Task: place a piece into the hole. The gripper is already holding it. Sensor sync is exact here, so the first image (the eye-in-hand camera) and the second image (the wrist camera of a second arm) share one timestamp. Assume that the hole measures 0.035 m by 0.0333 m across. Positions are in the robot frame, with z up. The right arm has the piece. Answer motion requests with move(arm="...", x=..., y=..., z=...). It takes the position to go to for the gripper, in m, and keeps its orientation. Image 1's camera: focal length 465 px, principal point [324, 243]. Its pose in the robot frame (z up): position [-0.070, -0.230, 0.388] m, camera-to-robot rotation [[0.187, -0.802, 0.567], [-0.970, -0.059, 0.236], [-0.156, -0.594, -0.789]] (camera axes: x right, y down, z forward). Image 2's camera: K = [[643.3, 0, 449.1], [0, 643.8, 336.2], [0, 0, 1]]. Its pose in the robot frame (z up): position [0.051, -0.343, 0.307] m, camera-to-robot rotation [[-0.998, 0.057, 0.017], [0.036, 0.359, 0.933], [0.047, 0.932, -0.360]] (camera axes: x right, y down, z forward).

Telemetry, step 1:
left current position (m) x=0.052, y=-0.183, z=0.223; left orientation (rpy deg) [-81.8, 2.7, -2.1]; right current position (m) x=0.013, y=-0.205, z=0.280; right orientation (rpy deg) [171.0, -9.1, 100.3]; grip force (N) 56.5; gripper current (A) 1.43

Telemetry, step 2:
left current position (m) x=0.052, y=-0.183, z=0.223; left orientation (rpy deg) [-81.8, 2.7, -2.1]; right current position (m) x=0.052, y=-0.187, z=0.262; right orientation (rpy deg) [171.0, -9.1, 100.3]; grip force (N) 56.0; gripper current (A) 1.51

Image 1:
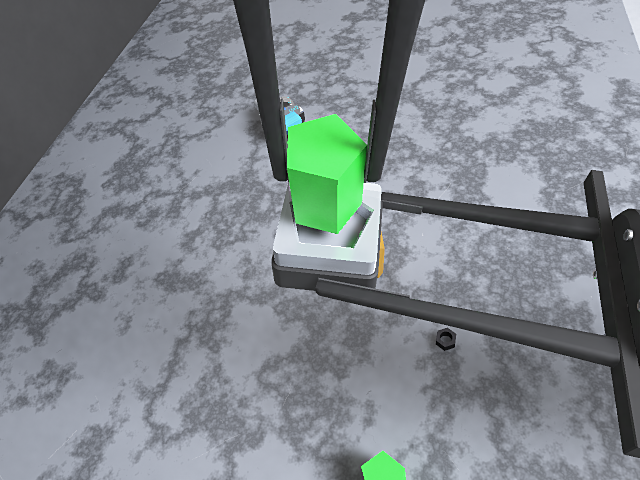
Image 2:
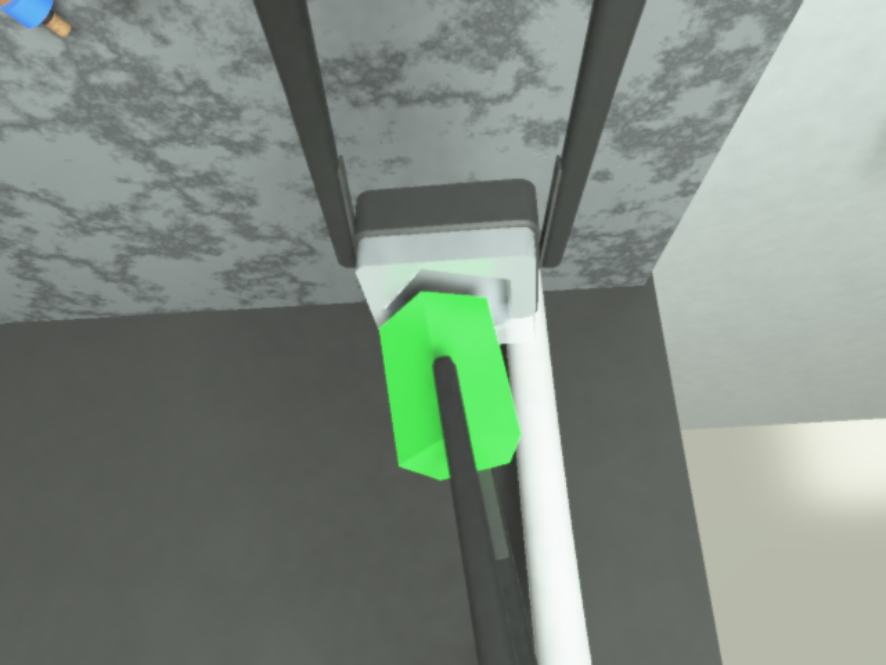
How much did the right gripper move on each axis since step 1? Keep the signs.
x=0.039, y=0.018, z=-0.018
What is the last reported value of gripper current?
1.51 A
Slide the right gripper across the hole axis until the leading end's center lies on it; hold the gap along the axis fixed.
move(arm="right", x=0.048, y=-0.190, z=0.262)
